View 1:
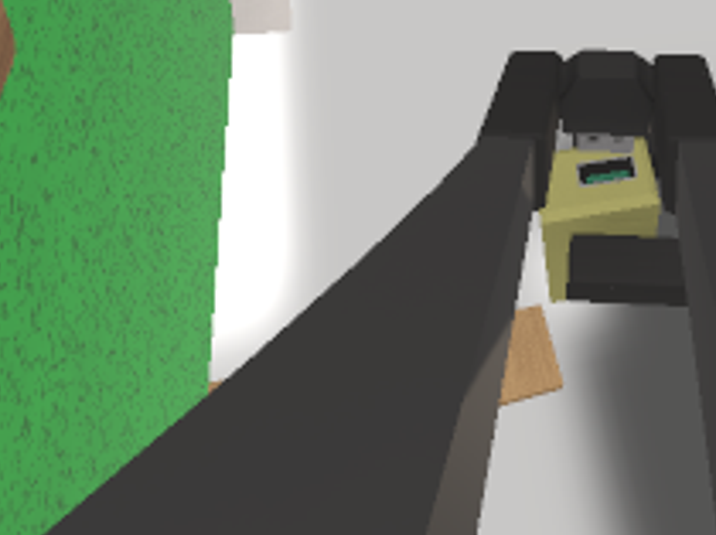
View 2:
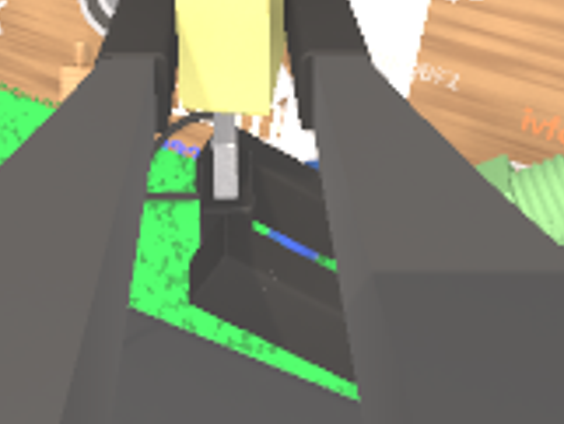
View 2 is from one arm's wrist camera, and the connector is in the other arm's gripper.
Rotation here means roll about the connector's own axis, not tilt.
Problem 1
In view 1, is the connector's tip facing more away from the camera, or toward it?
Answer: away

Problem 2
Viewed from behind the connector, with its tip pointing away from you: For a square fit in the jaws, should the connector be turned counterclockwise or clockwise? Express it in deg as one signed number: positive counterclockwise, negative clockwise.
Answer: 0

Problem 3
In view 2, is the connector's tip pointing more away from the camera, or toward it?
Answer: toward

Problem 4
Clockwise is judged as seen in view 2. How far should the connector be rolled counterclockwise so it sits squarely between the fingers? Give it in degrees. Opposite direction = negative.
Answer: 0
